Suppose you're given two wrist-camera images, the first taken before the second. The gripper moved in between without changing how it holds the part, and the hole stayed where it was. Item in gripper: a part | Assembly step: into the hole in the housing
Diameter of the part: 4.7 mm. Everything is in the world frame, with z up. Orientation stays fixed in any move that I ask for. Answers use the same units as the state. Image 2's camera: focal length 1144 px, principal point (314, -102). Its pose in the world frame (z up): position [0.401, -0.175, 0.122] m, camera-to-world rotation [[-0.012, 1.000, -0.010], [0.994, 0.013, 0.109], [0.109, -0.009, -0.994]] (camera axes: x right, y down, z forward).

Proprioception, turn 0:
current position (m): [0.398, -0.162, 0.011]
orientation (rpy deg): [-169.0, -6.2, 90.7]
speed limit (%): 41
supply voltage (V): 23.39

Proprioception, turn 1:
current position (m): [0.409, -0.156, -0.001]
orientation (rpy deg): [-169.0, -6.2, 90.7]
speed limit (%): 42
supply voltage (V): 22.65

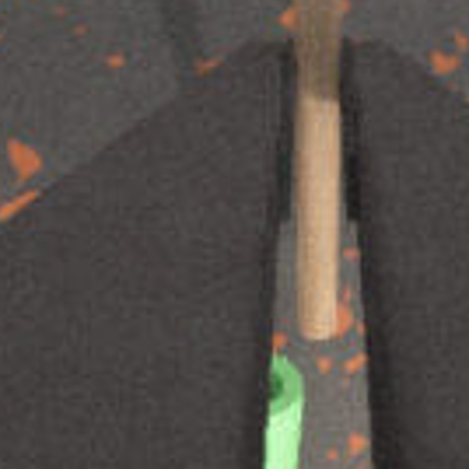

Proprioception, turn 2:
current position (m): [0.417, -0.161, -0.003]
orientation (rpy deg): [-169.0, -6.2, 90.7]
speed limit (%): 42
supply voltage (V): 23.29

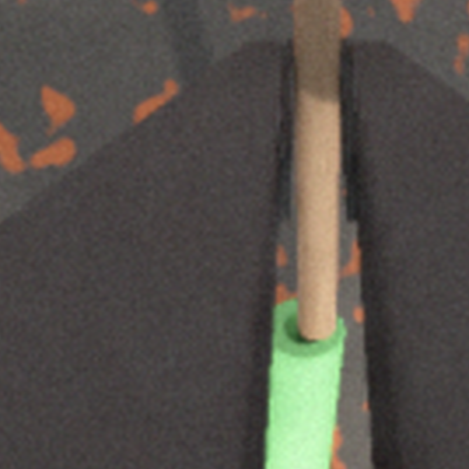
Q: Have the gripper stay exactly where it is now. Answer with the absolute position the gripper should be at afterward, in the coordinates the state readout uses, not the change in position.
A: [0.417, -0.161, -0.003]
